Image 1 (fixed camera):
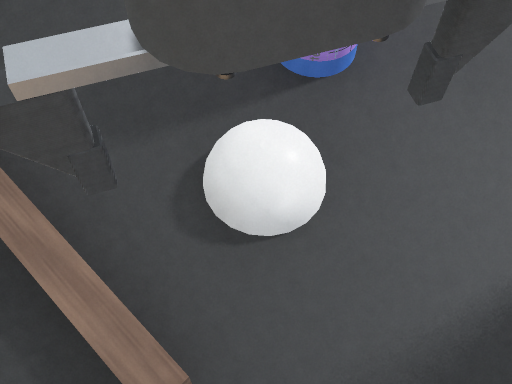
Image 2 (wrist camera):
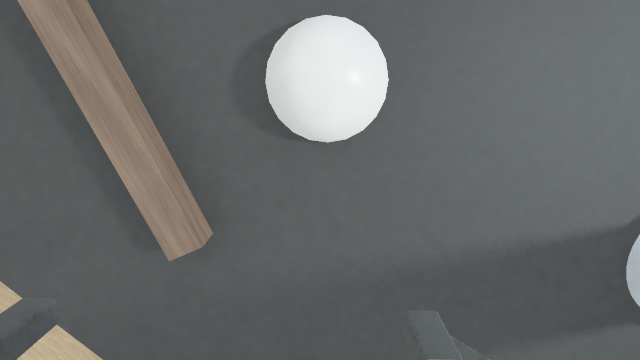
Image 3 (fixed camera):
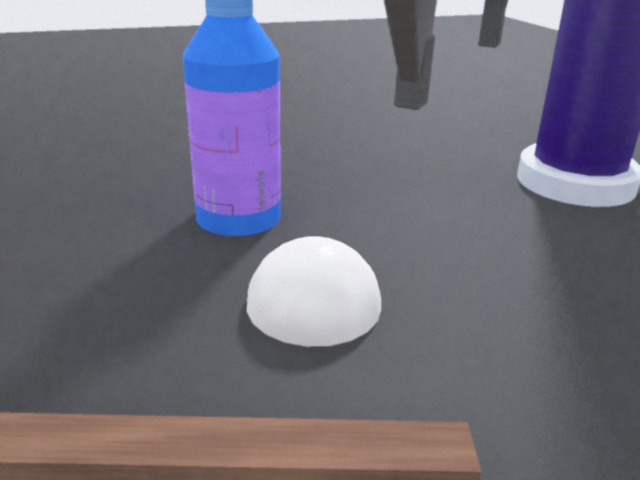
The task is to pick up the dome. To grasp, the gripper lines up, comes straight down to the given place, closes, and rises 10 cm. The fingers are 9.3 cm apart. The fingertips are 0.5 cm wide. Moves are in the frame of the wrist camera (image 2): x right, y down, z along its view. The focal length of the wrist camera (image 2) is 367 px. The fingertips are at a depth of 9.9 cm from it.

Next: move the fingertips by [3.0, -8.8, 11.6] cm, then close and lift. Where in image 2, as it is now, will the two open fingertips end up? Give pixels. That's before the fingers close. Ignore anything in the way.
[250, 89] and [408, 95]

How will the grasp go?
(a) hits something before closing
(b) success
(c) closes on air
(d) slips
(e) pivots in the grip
b
